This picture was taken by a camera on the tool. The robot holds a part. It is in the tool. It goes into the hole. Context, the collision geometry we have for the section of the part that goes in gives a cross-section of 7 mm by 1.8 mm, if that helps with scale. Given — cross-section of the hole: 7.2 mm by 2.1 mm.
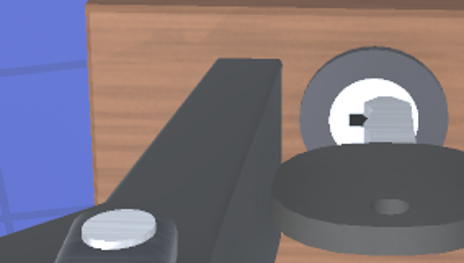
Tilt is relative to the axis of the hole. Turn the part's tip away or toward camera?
toward
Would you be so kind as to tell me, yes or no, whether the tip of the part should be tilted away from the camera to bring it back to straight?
No
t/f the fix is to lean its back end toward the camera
false
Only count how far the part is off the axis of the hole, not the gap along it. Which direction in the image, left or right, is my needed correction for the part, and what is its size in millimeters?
Left, 2 mm
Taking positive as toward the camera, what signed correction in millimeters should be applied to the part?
-4 mm
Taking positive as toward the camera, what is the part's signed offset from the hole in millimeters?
+4 mm
